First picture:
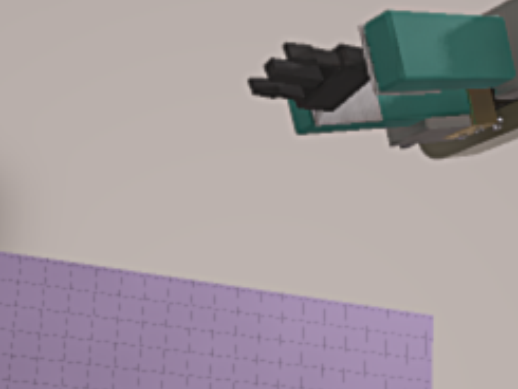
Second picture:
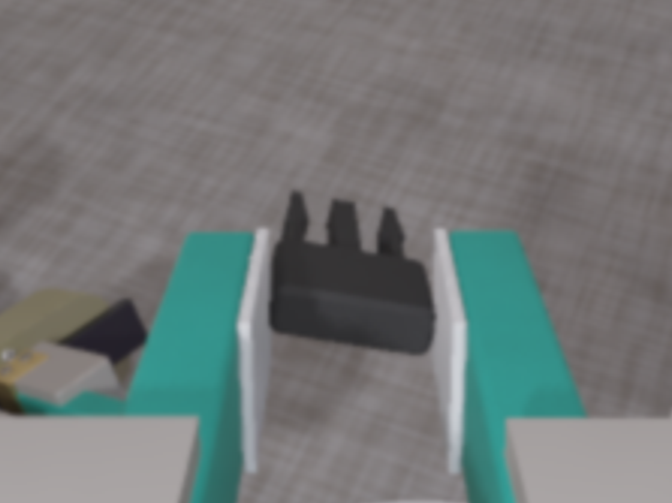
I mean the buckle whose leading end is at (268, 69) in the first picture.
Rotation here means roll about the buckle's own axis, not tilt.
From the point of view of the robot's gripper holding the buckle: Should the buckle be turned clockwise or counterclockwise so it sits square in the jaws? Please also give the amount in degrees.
13° counterclockwise
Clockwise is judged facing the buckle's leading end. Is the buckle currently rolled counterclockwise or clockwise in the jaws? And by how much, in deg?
13° counterclockwise
